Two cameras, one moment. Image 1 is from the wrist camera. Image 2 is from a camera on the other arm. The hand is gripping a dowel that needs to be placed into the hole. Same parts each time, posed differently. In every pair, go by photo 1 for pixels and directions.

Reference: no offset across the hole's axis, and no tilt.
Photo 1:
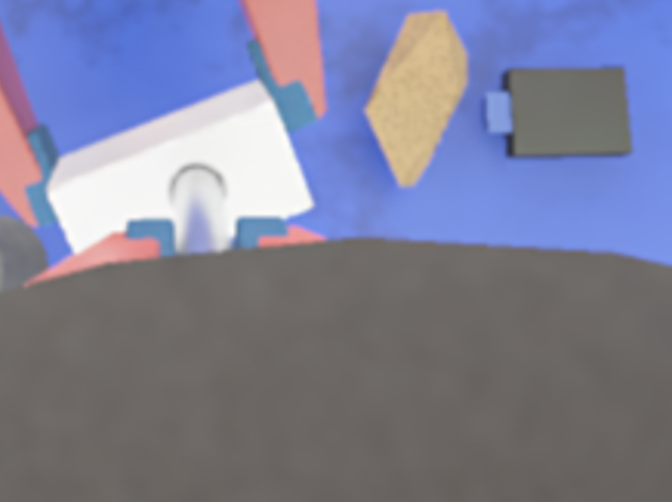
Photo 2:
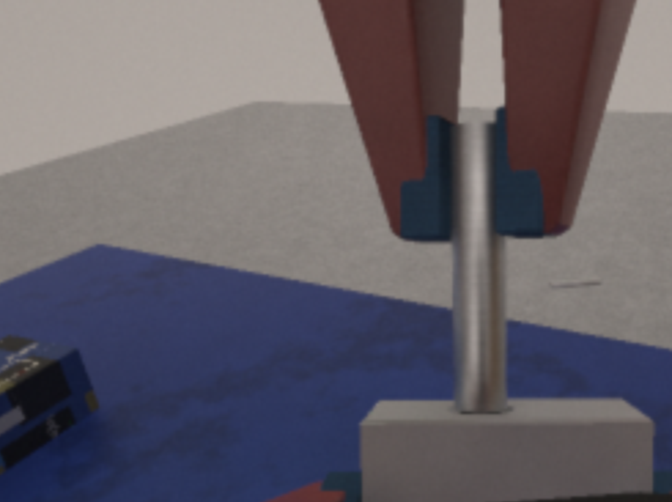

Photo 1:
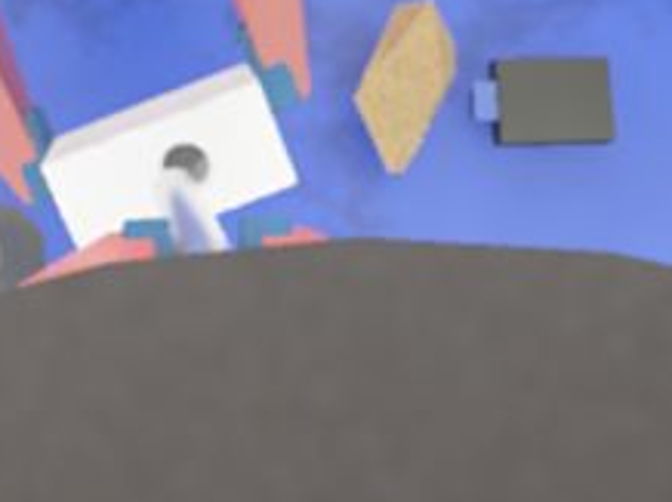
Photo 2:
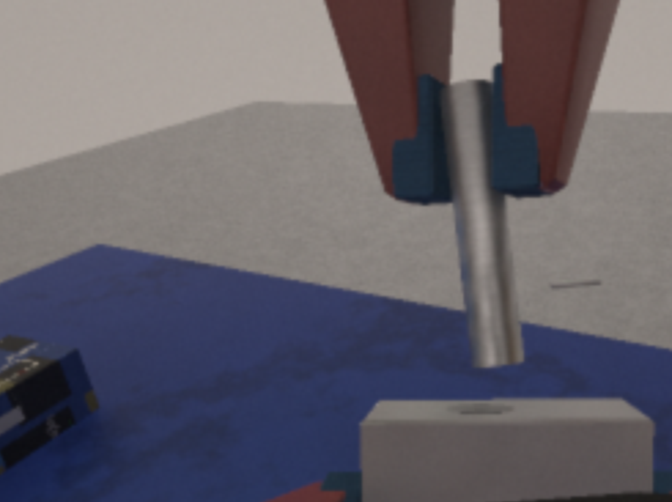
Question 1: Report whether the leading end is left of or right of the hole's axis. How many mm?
2.3 mm left

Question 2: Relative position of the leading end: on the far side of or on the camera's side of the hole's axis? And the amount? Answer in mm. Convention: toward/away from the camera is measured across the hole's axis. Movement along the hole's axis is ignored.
2.0 mm to the far side
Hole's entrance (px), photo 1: (185, 167)
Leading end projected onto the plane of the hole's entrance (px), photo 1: (173, 179)

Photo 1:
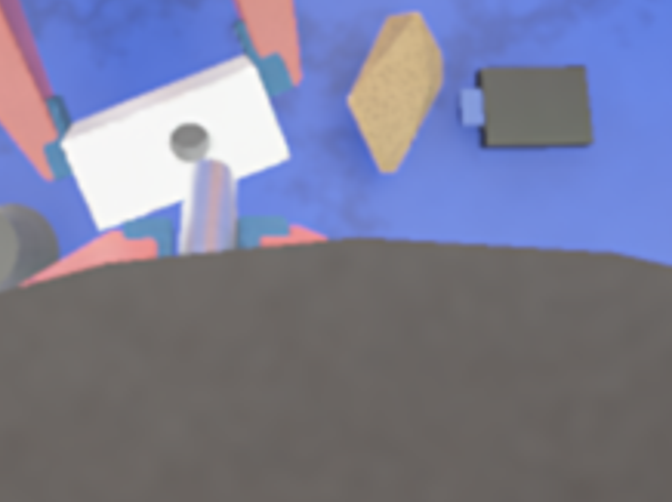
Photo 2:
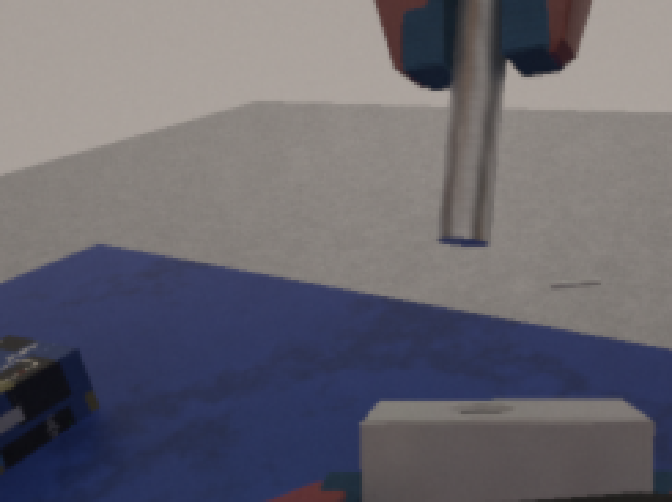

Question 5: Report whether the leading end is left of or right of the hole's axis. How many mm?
2.9 mm right

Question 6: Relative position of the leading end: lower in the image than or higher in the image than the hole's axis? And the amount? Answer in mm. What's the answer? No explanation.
0.7 mm lower
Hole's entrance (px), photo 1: (190, 143)
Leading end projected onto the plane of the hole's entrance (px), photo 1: (204, 147)

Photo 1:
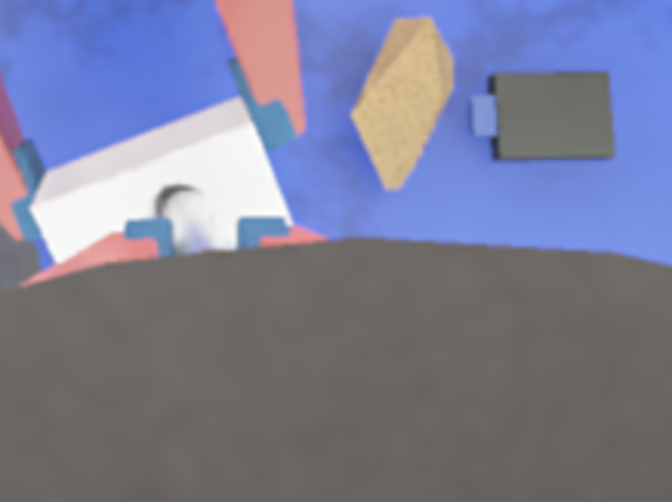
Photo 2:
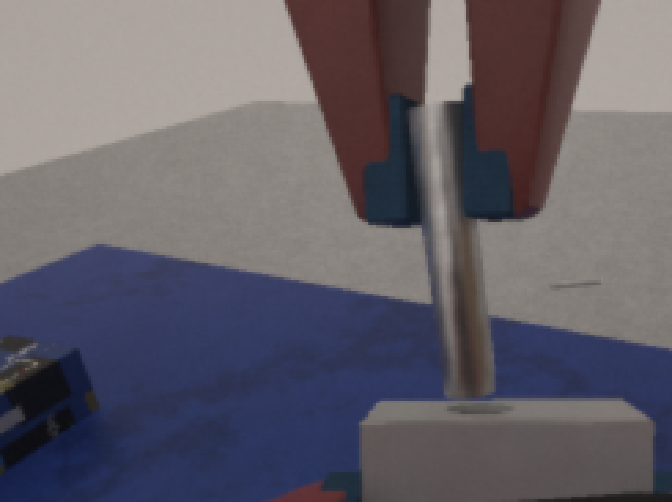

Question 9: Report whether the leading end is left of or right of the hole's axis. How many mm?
1.5 mm right
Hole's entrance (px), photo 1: (178, 209)
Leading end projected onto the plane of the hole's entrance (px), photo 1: (186, 208)

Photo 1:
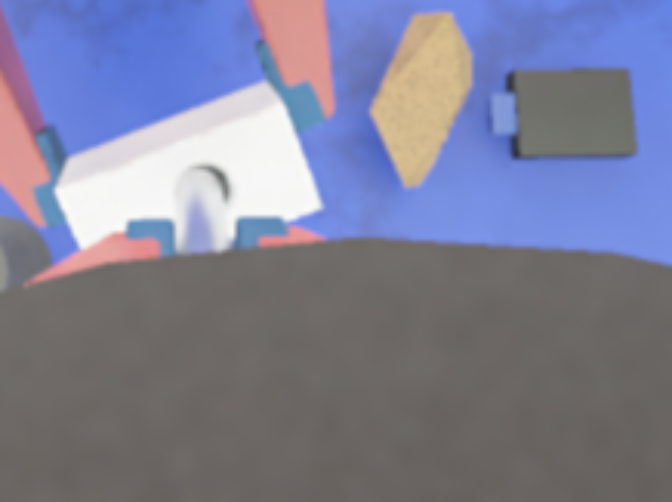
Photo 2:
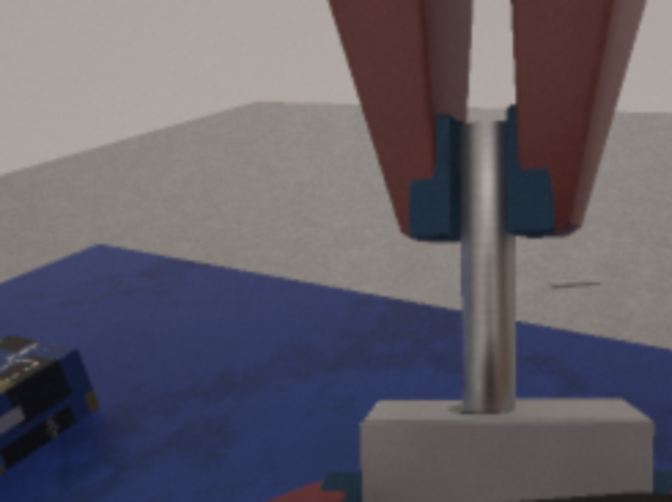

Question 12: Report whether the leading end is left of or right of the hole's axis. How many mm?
1.5 mm left

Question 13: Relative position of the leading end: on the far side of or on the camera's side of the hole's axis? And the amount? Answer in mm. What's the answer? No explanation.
0.3 mm to the camera's side
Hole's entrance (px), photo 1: (206, 191)
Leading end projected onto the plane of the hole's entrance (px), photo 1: (197, 191)
